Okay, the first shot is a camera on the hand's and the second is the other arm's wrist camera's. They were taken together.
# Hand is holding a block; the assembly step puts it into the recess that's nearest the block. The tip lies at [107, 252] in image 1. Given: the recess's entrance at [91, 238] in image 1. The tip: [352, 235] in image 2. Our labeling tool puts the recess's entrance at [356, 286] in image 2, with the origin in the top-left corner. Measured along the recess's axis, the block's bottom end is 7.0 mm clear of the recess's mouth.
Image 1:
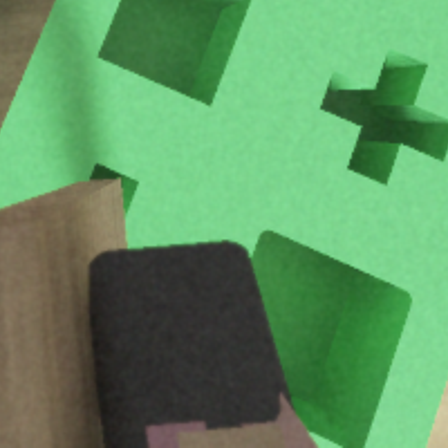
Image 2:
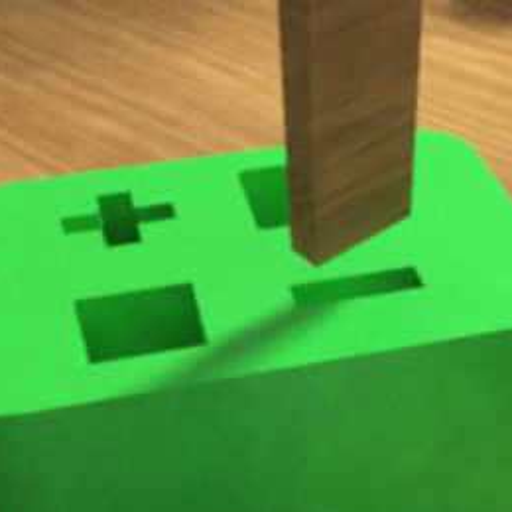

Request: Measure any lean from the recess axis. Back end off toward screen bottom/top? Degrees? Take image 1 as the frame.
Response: Toward screen top, 2.4°

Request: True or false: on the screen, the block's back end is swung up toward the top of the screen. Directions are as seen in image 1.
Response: True

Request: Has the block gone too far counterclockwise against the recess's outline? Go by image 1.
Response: Yes

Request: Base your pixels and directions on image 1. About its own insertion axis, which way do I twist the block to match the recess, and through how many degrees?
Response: Clockwise, through 28.3 degrees.

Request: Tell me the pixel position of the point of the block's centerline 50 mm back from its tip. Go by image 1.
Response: [61, 322]

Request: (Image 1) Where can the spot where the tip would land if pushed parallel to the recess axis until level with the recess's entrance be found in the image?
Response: [102, 245]

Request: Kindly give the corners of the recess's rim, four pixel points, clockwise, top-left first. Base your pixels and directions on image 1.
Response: [96, 162], [139, 181], [86, 317], [42, 296]

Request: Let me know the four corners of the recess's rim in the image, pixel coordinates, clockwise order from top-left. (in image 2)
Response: [288, 285], [413, 265], [425, 287], [297, 308]

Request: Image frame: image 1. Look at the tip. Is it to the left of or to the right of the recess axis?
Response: right

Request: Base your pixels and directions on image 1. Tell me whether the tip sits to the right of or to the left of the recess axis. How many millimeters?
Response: right, 1.5 mm

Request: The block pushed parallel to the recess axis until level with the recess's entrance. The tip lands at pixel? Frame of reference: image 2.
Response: [355, 280]

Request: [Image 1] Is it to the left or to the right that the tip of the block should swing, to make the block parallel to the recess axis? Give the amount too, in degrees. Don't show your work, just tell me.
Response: left, 9.1°

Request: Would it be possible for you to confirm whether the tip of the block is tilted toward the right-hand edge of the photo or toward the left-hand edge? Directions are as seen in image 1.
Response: It is tilted toward the right-hand edge.

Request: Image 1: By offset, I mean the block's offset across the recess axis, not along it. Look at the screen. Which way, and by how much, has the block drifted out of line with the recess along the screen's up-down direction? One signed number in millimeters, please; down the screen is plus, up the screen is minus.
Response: +0.8 mm

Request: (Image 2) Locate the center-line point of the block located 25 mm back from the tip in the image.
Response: [352, 62]

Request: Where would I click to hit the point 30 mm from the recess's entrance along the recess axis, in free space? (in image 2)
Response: [342, 70]

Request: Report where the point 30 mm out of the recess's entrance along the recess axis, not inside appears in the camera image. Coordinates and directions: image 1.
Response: [113, 278]

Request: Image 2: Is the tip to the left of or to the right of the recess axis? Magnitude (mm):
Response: left, 0.2 mm
